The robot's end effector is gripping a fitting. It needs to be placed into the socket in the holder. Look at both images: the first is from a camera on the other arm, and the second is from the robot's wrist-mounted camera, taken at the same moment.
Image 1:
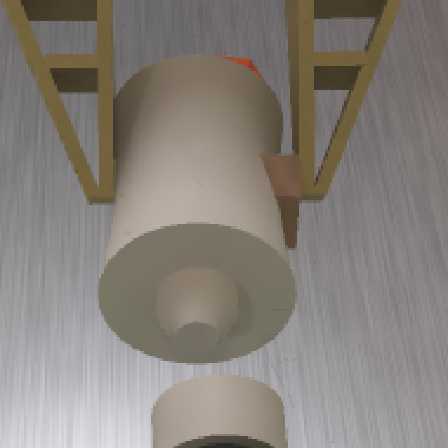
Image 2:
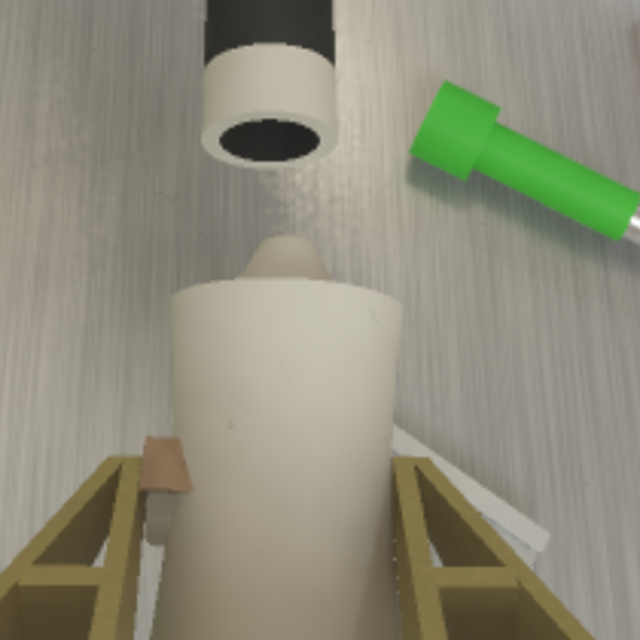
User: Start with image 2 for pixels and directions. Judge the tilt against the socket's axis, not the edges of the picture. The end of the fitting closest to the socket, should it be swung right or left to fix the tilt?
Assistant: It should be swung left.

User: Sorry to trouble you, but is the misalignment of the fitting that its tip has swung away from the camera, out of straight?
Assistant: No

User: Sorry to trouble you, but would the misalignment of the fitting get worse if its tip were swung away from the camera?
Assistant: No

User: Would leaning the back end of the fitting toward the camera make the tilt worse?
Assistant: No

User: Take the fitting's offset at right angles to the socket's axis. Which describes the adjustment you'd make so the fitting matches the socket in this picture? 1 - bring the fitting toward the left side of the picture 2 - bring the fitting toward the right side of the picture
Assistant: 1

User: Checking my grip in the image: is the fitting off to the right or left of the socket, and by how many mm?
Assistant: Right, 1.6 mm
